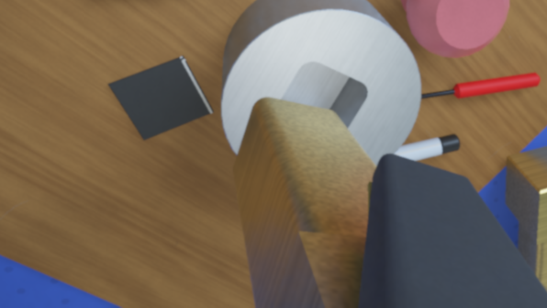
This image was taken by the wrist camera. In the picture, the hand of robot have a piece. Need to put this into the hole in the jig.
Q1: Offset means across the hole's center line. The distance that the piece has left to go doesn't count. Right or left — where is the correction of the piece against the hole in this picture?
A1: Right

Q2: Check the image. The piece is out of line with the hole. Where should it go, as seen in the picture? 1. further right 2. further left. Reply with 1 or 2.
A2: 1

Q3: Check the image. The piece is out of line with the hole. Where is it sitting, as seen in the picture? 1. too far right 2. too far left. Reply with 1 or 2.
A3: 2

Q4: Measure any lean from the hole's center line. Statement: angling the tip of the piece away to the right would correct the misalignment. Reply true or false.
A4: true

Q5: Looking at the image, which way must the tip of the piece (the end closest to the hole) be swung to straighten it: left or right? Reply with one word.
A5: right

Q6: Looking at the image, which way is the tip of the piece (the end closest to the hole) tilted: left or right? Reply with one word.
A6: left

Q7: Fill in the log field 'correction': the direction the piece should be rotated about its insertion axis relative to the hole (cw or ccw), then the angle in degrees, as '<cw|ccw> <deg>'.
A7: cw 10

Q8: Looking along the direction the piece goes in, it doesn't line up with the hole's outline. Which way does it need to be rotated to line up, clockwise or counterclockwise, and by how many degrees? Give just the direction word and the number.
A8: clockwise 10

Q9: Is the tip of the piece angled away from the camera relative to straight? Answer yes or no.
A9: yes

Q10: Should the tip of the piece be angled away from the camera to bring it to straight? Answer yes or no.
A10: no

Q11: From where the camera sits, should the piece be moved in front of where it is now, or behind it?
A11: behind

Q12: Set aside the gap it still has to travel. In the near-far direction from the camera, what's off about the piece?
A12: It's too near the camera.

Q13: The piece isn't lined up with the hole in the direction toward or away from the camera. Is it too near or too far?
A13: Too near
